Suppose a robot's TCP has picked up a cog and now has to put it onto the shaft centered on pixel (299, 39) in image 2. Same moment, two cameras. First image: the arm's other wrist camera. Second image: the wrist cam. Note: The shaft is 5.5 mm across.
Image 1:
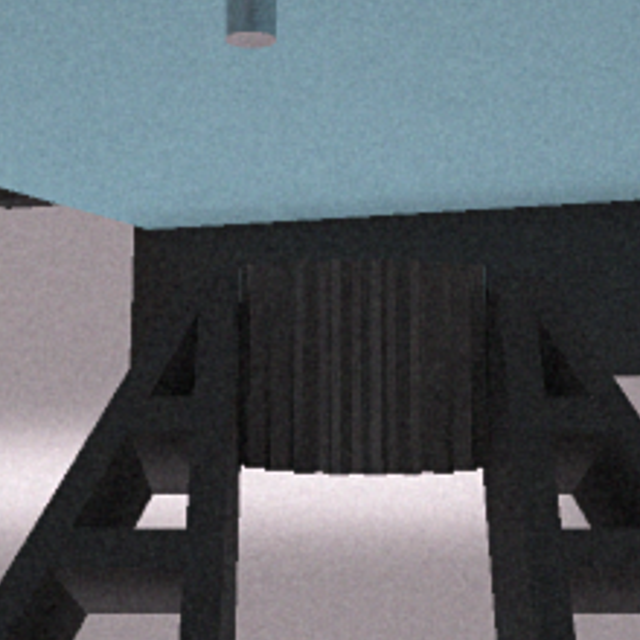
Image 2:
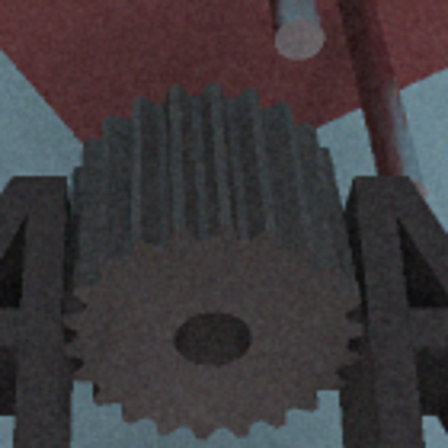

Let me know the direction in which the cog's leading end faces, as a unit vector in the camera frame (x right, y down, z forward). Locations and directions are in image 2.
[0.00, -0.56, 0.83]
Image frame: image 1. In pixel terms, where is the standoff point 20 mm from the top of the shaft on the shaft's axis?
(248, 227)
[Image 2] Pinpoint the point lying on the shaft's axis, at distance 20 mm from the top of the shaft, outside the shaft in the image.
(320, 157)
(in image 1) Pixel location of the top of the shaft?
(250, 40)
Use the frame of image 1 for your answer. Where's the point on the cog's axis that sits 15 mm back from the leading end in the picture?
(362, 422)
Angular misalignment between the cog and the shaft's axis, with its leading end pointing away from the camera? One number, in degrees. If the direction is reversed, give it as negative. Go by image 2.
2
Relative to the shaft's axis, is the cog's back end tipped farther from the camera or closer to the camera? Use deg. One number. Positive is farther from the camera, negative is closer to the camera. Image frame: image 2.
-2
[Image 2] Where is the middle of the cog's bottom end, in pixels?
(203, 190)
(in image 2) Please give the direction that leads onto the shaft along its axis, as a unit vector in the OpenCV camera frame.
[0.00, -0.59, 0.81]
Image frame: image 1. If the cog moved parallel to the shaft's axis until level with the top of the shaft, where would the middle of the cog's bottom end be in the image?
(359, 39)
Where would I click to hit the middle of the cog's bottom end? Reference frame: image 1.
(362, 270)
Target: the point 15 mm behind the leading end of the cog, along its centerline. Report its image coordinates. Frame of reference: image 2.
(210, 305)
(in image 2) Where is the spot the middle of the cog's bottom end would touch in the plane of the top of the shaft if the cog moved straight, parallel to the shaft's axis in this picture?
(195, 42)
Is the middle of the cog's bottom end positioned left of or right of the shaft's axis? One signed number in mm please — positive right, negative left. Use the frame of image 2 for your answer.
-11
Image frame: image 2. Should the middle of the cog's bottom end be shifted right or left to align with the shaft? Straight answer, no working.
right
